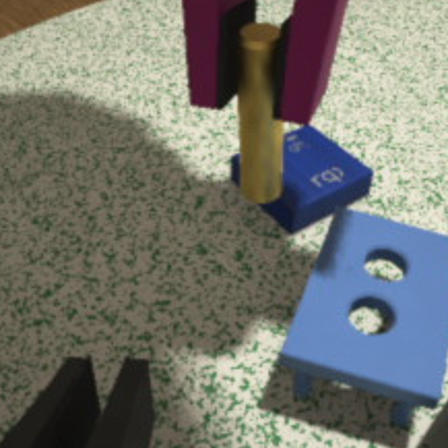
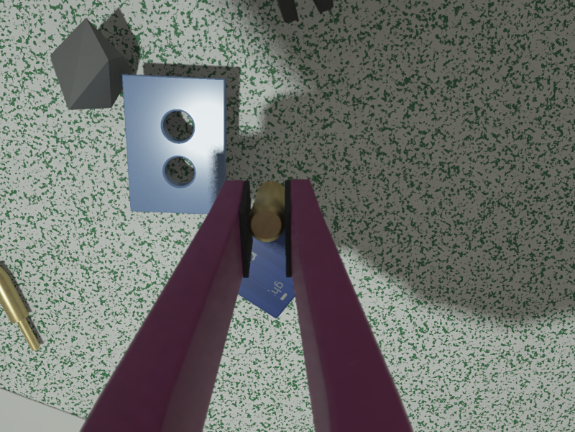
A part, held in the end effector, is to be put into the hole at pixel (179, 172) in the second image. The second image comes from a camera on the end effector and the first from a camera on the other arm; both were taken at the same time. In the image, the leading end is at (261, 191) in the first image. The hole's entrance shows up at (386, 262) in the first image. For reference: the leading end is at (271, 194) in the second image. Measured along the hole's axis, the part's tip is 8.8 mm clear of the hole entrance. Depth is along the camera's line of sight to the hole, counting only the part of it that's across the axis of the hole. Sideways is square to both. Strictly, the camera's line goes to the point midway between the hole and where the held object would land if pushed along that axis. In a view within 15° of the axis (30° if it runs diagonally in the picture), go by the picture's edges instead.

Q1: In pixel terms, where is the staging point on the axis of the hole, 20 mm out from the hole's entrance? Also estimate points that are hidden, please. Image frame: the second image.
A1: (167, 185)

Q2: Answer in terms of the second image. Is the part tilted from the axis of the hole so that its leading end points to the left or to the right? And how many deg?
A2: right, 3 degrees

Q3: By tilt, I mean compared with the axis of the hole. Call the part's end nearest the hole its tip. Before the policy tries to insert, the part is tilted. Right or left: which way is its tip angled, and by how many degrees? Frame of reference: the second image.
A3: Right, 3 degrees

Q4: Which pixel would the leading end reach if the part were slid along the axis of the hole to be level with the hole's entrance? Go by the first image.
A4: (260, 215)

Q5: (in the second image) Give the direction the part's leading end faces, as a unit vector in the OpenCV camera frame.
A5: [0.00, -0.22, 0.98]

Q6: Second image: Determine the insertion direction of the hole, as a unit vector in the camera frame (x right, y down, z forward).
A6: [0.00, -0.32, 0.95]

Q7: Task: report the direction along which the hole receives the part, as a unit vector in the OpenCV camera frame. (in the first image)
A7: [-0.04, 0.64, 0.77]

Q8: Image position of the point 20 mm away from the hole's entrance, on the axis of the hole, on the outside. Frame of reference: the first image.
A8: (401, 206)

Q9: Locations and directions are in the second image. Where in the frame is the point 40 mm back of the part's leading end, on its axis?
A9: (267, 217)

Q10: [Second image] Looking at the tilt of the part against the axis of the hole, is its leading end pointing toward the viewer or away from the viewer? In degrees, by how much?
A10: away, 5 degrees

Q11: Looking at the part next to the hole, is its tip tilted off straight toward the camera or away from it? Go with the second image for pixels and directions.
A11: Its tip is tilted off away from the camera.

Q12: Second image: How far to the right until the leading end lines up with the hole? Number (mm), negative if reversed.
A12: -36.0

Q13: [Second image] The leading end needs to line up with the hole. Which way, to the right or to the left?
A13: left

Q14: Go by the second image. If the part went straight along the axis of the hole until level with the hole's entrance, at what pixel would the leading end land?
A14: (272, 188)

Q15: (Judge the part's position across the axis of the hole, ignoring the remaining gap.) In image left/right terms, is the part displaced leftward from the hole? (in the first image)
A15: Yes

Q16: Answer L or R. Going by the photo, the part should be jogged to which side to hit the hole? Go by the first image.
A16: R
